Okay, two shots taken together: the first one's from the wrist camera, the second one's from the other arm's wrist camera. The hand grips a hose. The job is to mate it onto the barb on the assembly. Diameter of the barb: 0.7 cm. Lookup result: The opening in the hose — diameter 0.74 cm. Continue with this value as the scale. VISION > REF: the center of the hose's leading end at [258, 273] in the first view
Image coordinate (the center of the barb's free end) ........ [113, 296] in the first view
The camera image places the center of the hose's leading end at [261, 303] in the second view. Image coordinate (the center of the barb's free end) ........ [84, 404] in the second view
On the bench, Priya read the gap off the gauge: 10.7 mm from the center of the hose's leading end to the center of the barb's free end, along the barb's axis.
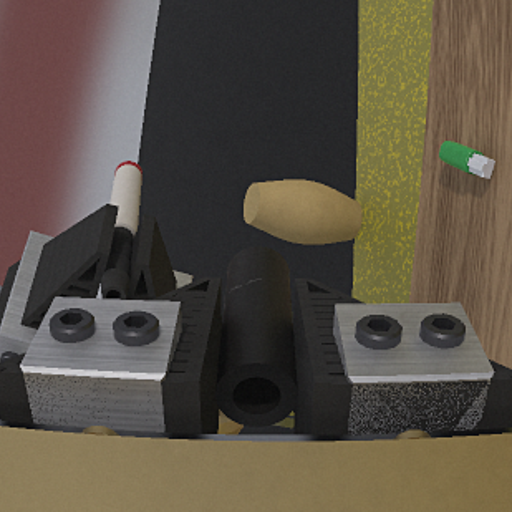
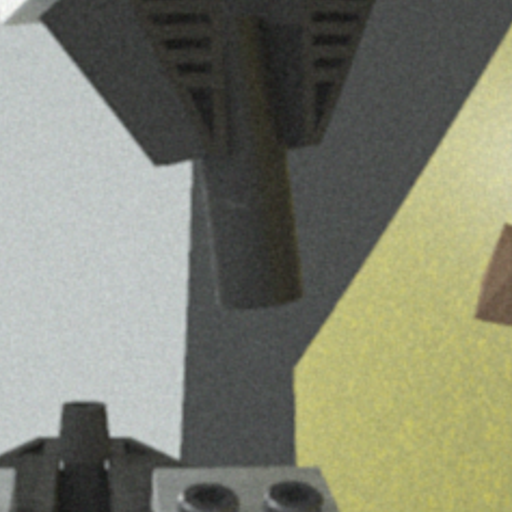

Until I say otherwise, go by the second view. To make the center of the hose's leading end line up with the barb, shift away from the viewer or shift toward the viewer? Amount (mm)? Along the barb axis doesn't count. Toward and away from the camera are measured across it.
toward, 23.4 mm
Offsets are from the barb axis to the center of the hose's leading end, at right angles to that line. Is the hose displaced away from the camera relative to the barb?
Yes
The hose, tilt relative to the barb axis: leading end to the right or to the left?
right
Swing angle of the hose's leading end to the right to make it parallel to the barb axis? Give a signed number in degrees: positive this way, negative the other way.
-8
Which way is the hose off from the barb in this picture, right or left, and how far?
Right, 23.3 mm
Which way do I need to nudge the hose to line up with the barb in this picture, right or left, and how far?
Left, 23.3 mm
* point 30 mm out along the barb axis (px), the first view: [105, 381]
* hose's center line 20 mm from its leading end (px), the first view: [257, 325]
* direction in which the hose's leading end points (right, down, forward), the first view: [-0.02, -0.35, 0.94]
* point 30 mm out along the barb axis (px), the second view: [84, 156]
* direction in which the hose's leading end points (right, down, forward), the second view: [0.14, 0.98, 0.11]
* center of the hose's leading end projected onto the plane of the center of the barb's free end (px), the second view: [259, 375]
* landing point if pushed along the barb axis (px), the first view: [252, 248]
